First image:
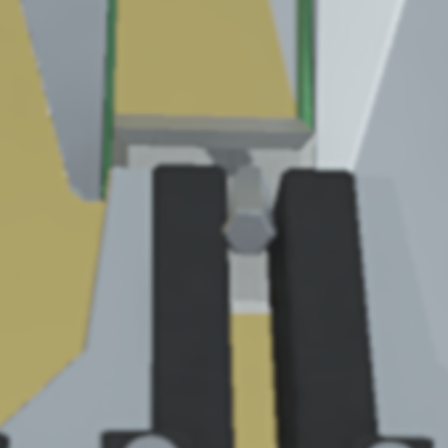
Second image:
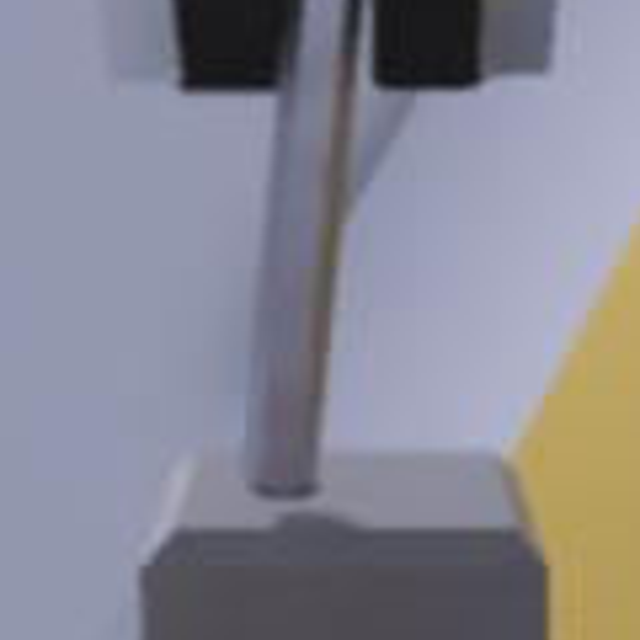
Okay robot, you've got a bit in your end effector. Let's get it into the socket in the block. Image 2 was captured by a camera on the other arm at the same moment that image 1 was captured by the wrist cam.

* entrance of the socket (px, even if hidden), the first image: (244, 221)
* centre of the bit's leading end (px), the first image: (250, 182)
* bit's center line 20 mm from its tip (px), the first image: (249, 205)
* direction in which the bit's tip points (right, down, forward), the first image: [0.08, -0.08, 0.99]
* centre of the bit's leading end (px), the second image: (277, 483)
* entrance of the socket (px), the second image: (286, 488)
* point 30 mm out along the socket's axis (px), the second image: (285, 5)
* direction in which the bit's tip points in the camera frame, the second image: [-0.10, 0.98, 0.15]
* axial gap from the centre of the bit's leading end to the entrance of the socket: 1.6 mm
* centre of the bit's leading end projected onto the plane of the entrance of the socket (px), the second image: (277, 510)
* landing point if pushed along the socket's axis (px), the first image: (248, 180)
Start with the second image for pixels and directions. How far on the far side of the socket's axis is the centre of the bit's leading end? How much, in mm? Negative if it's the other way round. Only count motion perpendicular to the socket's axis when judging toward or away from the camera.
-4.8
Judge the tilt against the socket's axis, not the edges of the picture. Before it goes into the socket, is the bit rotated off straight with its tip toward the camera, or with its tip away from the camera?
It's rotated with its tip away from the camera.
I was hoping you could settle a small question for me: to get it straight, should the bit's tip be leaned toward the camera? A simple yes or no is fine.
Yes
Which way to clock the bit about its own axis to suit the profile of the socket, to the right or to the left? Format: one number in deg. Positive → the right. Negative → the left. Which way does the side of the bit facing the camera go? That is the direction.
1
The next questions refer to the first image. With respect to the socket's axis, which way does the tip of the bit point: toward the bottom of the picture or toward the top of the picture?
down
